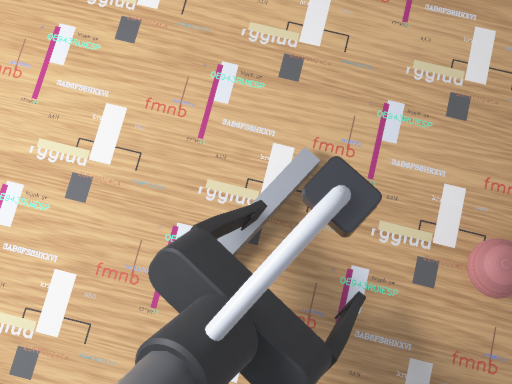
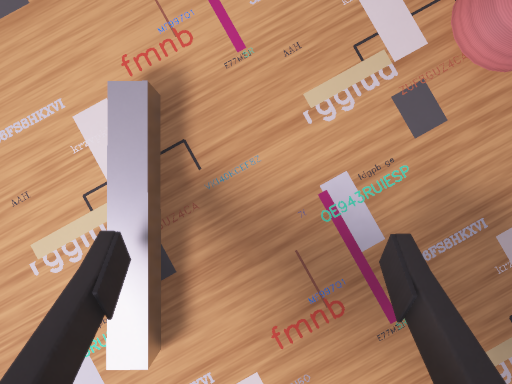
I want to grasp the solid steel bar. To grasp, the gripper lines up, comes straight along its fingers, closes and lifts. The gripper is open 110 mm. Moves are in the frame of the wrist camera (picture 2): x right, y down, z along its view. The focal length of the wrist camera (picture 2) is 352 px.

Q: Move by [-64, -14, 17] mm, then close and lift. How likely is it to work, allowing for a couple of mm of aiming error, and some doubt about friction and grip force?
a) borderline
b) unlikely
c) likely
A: a

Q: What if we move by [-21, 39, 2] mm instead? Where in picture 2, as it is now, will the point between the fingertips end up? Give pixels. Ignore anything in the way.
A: [205, 334]
